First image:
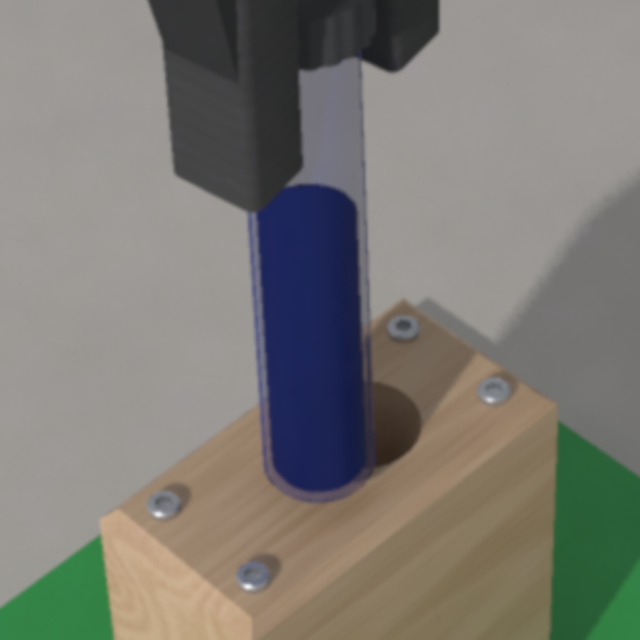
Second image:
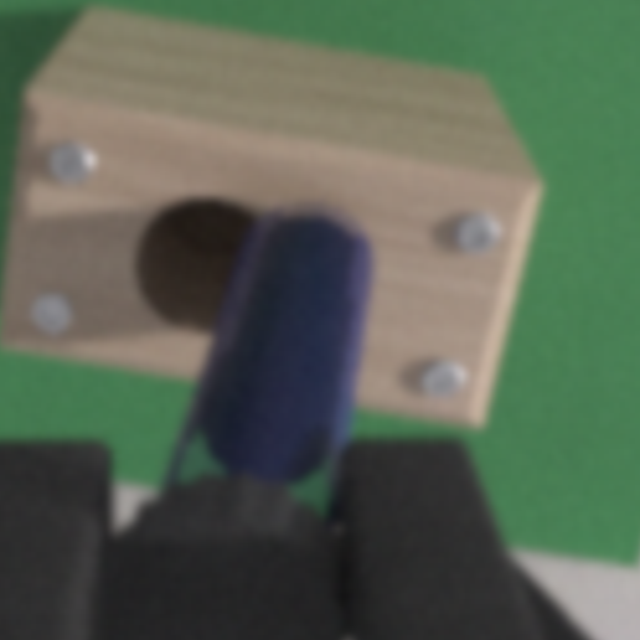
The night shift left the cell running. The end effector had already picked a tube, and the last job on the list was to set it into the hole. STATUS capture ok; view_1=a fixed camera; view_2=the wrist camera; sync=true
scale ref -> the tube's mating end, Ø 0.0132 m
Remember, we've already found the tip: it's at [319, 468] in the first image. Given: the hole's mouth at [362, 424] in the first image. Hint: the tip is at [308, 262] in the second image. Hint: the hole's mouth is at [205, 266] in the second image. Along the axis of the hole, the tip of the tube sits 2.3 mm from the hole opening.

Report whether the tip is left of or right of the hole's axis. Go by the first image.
Left
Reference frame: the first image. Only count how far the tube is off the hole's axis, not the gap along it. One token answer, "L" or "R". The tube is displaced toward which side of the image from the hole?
L
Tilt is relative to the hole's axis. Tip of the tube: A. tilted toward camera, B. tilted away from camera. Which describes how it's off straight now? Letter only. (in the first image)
A
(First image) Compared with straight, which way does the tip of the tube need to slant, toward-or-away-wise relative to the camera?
Away from the camera
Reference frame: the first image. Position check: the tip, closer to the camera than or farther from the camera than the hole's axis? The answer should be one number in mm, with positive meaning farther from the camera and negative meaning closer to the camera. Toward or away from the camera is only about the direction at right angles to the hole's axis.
-9
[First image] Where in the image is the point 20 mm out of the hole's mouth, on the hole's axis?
[358, 306]
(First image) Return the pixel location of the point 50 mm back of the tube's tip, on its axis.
[302, 119]
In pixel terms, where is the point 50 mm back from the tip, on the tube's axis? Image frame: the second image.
[250, 500]
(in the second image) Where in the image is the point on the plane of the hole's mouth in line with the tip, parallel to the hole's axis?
[308, 255]
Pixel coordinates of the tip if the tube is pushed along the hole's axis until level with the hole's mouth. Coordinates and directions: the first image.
[320, 481]
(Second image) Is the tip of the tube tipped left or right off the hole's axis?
Right
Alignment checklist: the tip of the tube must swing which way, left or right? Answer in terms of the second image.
left
